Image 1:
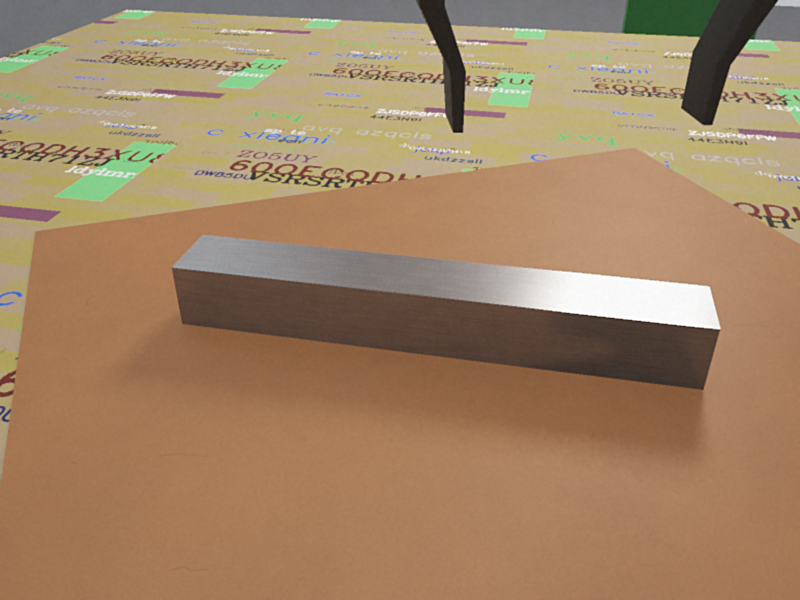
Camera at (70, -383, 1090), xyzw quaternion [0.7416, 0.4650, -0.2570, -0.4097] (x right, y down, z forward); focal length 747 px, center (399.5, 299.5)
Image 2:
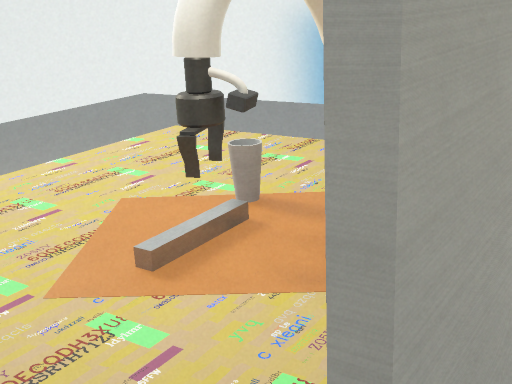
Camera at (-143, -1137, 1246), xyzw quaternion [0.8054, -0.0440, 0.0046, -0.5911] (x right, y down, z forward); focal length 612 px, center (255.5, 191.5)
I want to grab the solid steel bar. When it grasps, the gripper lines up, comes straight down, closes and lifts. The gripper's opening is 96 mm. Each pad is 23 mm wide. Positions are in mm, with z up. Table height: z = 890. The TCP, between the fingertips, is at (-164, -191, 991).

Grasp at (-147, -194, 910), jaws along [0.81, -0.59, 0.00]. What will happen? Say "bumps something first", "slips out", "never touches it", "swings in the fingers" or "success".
swings in the fingers
